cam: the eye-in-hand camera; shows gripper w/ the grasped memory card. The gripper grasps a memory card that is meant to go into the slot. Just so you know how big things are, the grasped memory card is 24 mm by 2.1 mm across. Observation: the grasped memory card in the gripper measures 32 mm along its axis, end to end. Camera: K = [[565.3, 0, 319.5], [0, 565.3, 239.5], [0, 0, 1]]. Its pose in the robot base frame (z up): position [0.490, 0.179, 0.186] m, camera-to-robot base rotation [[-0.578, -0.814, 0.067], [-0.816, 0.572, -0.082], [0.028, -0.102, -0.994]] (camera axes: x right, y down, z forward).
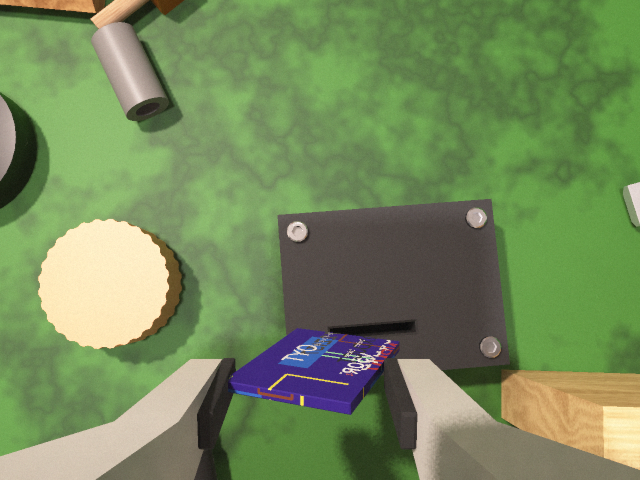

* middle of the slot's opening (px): (373, 330)
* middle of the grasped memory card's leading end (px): (346, 338)
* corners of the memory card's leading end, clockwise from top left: (297, 327), (399, 341), (399, 350), (297, 336)
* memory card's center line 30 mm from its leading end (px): (288, 392)
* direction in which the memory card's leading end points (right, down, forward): [0.38, -0.15, 0.91]

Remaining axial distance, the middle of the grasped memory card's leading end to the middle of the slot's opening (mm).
Hard to tell from nearly end-on: roughly 28 to 45 mm. A side view would help.
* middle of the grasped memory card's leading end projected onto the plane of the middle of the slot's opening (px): (336, 329)
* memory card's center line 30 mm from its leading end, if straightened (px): (360, 351)

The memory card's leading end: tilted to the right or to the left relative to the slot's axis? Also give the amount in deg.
right, 24°

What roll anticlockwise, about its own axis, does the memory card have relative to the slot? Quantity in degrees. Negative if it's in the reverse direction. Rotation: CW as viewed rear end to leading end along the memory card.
-7

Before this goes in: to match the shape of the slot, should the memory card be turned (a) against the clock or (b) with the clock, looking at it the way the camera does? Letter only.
a

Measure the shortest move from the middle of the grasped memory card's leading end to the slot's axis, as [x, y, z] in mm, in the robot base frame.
[-6.3, -8.4, 0.0]

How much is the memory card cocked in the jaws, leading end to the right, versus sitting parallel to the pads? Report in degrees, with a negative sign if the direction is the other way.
22

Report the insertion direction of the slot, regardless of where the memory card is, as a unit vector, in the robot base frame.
[0.00, 0.00, -1.00]

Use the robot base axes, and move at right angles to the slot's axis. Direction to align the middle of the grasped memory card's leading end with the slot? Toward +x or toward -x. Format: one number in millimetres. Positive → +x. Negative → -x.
-6.3

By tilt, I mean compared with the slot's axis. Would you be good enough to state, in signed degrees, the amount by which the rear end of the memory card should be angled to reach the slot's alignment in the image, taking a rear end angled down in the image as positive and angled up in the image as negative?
-14°

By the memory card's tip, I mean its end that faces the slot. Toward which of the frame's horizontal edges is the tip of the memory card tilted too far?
Toward the top edge
